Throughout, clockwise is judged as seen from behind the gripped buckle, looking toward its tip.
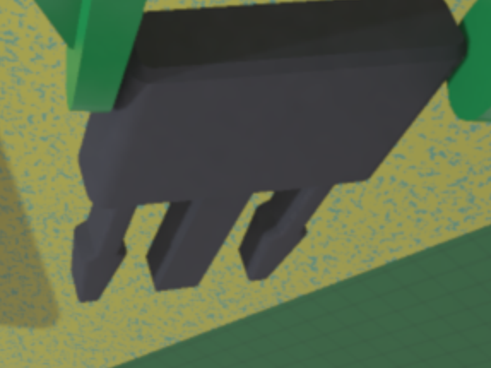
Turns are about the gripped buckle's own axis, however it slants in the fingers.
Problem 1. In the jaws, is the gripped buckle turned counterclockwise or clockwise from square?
counterclockwise
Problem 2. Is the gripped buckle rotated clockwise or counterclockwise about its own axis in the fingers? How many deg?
counterclockwise, 10 deg
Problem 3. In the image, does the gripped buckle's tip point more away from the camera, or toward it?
away
